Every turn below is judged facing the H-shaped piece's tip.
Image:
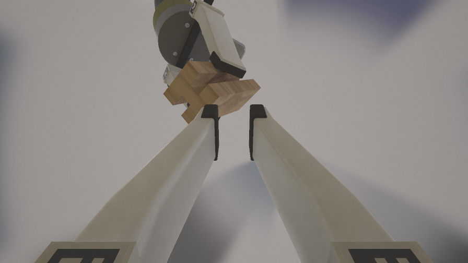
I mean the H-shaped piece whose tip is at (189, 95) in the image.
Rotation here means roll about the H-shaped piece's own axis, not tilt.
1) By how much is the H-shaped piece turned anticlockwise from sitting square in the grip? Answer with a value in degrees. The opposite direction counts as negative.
-14
